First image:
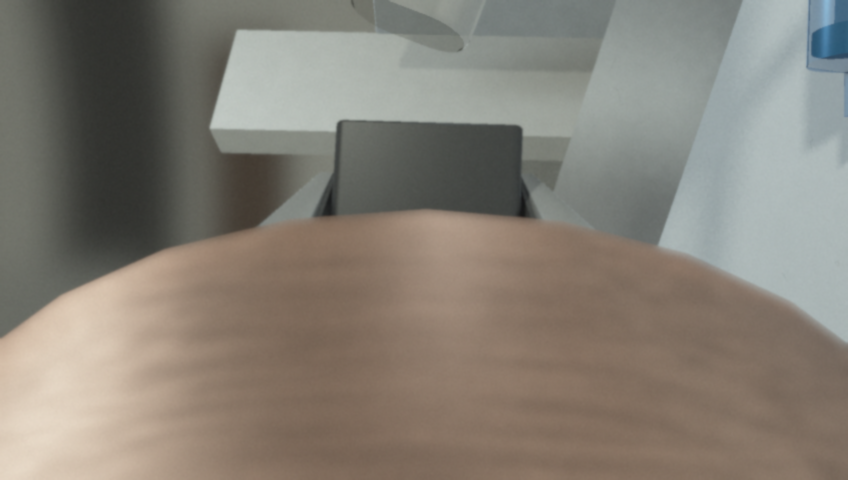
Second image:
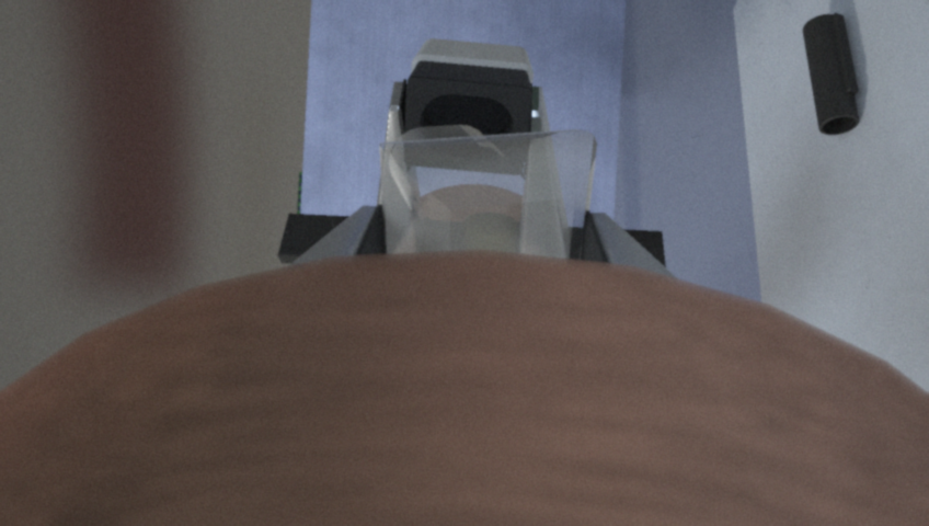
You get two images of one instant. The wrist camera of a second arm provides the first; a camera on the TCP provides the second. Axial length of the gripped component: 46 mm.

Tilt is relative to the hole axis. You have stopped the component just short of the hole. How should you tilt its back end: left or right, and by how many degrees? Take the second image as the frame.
Left, 18°

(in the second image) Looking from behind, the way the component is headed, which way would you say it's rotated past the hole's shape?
Counterclockwise.

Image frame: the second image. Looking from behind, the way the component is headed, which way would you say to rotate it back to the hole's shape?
Clockwise.

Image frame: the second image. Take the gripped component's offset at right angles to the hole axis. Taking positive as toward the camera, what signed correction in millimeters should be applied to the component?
+2.6 mm

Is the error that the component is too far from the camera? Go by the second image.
Yes

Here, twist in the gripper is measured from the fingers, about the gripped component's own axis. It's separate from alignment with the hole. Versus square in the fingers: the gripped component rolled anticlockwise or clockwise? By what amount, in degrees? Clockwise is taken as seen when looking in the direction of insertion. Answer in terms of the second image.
0 degrees
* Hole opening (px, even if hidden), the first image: x=432, y=138
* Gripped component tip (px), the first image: x=407, y=24
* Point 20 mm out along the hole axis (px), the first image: x=437, y=28
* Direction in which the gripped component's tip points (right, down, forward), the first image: [-0.36, 0.93, -0.04]
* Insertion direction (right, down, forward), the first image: [-0.05, 1.00, -0.07]
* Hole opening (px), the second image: x=466, y=127
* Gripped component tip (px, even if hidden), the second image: x=439, y=157
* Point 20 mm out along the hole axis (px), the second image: x=463, y=151
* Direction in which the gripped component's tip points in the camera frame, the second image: [-0.28, -0.45, 0.85]
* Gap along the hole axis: 19.6 mm
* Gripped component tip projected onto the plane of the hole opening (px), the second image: x=445, y=134
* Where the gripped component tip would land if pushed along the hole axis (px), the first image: x=402, y=134

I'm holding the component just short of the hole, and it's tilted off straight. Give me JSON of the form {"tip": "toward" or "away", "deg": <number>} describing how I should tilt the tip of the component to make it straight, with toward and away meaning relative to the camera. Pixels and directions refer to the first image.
{"tip": "toward", "deg": 2}
